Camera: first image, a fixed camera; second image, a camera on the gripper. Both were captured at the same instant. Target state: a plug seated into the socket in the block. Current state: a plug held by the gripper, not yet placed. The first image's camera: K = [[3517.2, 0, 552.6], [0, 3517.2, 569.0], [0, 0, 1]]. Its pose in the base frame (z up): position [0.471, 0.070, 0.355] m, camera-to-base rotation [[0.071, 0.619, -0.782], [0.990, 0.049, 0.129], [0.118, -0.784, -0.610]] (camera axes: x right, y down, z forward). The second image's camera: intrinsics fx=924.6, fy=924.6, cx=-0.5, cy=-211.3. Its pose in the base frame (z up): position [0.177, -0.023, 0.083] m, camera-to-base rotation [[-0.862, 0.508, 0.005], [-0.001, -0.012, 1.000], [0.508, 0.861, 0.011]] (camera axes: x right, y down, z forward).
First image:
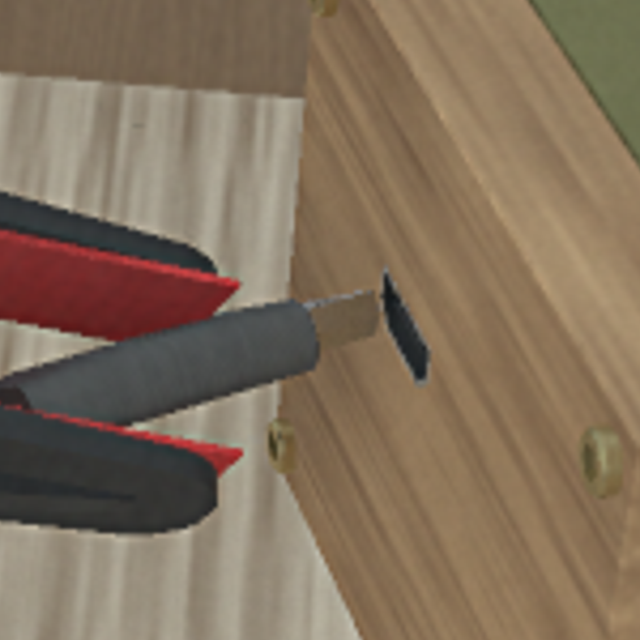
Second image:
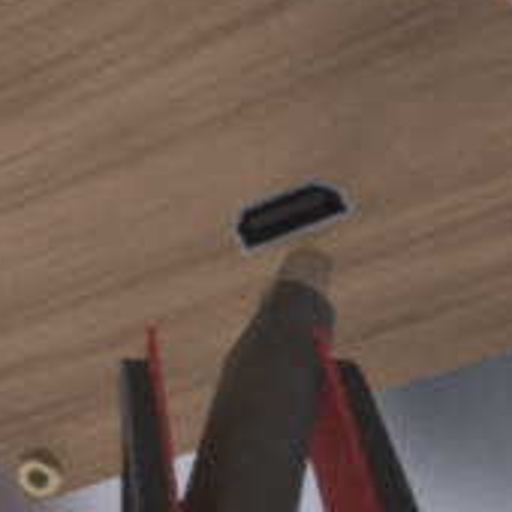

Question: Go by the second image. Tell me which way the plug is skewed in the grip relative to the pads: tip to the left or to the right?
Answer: Right

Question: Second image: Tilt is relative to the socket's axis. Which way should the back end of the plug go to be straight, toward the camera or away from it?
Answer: Toward the camera, by 7°.

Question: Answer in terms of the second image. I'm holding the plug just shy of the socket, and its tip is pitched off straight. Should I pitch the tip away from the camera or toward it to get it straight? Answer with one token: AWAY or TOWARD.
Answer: AWAY

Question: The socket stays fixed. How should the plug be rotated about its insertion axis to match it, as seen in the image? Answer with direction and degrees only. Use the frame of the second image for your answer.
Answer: clockwise 36 degrees

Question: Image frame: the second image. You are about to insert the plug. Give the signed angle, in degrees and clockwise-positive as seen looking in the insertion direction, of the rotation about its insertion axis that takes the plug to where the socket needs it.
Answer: +36°

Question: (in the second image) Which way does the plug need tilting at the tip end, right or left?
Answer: Left

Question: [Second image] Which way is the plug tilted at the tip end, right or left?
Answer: Right

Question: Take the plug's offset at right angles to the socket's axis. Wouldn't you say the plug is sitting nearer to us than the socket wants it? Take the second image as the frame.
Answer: No

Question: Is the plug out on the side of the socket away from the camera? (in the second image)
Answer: Yes

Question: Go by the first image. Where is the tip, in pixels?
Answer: x=346, y=317

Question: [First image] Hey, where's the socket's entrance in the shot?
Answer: x=404, y=332

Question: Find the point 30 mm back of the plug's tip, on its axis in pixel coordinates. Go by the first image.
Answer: x=86, y=394

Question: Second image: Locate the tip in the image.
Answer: x=292, y=281

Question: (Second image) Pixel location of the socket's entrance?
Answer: x=287, y=213

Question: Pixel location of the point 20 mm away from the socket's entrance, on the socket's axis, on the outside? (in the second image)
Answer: x=299, y=318

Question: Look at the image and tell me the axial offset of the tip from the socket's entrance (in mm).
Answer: 7.3 mm

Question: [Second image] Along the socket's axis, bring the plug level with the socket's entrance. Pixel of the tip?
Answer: x=288, y=246

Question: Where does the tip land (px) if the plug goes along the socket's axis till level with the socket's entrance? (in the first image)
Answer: x=414, y=310

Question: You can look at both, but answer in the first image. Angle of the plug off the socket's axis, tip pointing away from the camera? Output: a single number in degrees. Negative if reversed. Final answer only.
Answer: 14

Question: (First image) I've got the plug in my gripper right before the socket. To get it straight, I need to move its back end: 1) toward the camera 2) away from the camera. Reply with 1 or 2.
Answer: 2
